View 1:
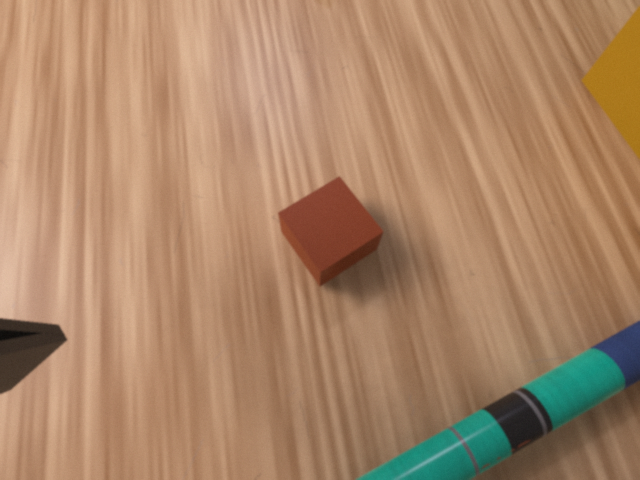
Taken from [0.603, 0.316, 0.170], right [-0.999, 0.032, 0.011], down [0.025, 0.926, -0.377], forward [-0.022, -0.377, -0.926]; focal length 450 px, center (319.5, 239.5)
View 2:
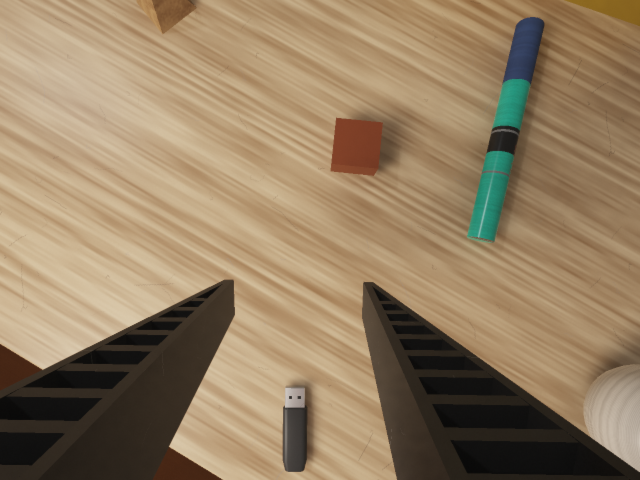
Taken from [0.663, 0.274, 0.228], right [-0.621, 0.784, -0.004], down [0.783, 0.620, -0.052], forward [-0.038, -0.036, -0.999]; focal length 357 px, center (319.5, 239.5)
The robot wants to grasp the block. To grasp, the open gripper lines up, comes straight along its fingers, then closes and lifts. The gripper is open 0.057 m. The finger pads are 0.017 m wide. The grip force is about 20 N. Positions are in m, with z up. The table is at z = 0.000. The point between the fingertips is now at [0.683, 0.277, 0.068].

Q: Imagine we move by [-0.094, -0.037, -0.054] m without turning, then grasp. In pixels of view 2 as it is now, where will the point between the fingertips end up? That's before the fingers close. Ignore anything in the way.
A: [352, 129]

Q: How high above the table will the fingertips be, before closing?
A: 0.014 m

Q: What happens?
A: It's held firmly, and lifts cleanly.
